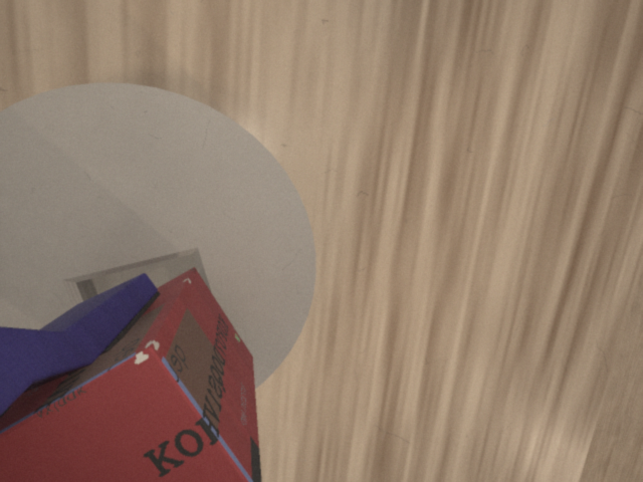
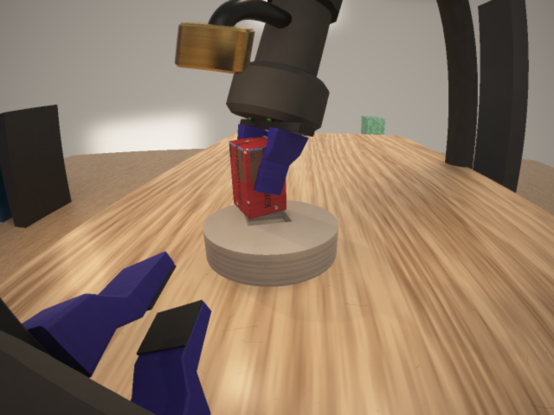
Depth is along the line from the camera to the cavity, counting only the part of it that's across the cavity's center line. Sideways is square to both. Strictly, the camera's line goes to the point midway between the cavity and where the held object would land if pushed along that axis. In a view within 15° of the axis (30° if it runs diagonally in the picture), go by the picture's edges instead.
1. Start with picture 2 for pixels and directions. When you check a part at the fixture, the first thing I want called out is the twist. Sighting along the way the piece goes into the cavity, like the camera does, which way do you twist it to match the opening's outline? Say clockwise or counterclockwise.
clockwise
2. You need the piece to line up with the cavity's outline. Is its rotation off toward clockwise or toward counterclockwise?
It's off toward counterclockwise.
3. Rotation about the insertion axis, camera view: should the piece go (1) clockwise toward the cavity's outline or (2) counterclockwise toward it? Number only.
1
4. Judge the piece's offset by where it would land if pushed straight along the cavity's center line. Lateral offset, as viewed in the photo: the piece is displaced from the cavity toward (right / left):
Left
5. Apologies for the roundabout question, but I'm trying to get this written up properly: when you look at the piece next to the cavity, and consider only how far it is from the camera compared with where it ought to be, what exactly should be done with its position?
Move it closer to the camera
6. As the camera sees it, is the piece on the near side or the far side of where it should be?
the far side
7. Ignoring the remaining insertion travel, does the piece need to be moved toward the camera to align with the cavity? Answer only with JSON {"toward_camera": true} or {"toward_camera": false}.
{"toward_camera": true}
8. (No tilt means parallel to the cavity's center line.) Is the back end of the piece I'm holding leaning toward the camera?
Yes.
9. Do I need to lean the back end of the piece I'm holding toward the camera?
No.
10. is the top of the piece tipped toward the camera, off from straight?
yes
